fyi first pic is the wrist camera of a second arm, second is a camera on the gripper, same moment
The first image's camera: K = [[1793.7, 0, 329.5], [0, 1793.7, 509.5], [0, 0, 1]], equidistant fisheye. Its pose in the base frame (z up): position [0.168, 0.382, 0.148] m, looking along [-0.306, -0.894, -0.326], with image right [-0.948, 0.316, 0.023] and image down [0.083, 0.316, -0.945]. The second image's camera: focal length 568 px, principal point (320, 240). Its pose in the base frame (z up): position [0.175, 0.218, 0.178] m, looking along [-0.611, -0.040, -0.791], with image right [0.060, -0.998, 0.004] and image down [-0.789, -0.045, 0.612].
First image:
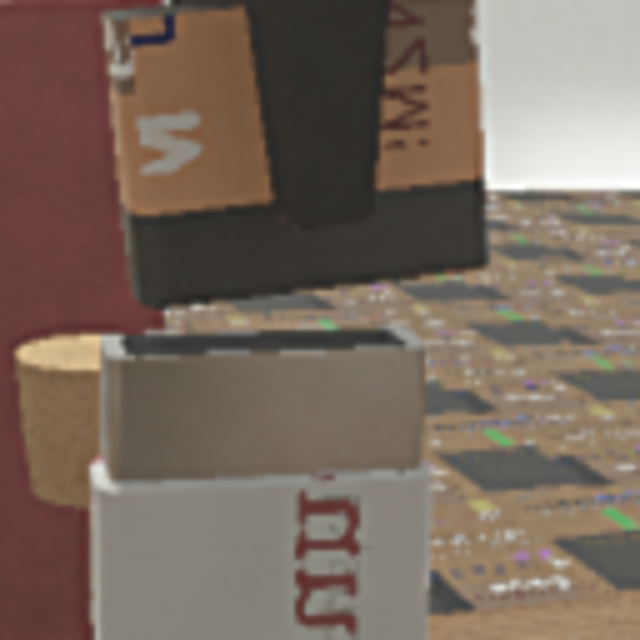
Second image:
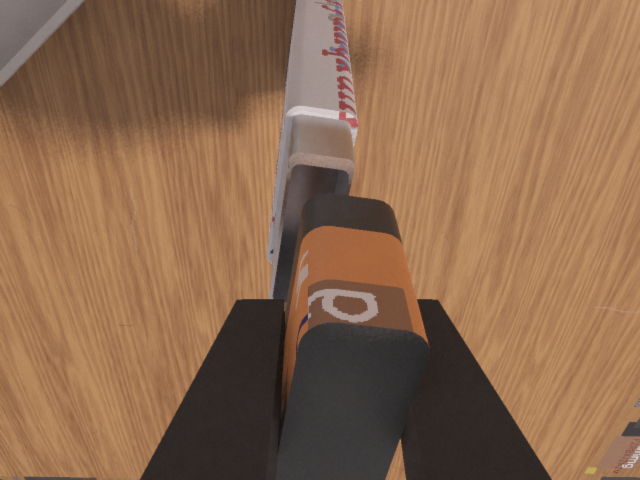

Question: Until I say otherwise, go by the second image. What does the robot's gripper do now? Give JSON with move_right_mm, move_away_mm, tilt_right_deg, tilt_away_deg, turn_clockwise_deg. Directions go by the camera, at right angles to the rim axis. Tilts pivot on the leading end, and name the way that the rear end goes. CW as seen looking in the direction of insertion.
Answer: {"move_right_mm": -3.8, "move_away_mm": -6.3, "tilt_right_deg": -1, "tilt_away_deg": 5, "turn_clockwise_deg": 0}

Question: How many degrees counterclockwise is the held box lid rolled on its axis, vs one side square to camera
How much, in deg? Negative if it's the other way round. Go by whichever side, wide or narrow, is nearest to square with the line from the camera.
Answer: -12

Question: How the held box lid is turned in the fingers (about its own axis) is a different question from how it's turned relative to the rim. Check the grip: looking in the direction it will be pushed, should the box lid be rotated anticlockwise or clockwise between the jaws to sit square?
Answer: It should be rotated anticlockwise between the jaws.
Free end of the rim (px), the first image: (262, 341)
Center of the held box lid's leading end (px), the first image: (309, 276)
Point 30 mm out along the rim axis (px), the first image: (267, 37)
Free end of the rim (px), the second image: (307, 241)
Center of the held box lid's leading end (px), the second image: (331, 293)
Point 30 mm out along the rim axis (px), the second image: (304, 397)
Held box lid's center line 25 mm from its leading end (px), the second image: (338, 419)
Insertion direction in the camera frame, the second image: [0.00, -0.61, 0.79]
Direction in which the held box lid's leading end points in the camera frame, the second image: [-0.02, -0.54, 0.84]
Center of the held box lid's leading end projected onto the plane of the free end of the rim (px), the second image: (331, 271)
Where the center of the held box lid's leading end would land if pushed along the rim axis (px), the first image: (308, 328)
